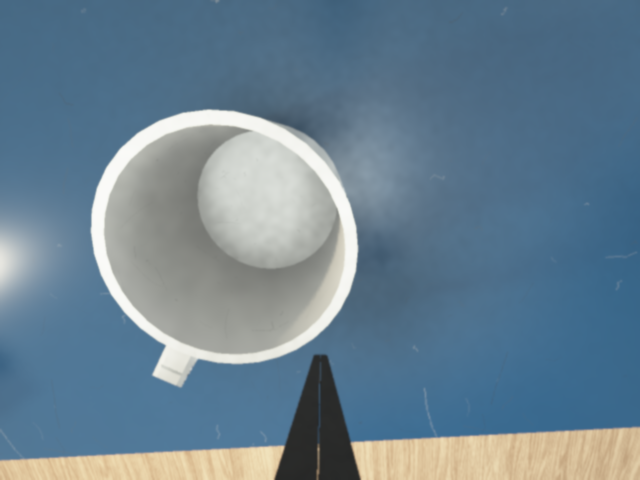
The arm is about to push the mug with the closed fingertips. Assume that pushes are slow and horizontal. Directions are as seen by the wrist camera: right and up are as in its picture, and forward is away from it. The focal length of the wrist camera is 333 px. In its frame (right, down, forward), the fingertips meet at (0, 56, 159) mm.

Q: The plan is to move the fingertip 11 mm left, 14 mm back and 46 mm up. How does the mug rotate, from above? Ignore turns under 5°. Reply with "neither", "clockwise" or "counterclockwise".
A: counterclockwise

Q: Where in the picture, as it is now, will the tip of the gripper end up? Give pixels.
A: (295, 262)

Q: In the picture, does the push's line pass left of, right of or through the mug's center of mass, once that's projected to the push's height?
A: Right of it

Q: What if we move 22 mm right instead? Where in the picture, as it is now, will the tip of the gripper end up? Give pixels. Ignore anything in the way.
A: (366, 358)

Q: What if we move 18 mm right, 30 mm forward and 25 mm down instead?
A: (351, 382)

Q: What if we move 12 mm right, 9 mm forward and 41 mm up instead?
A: (344, 271)
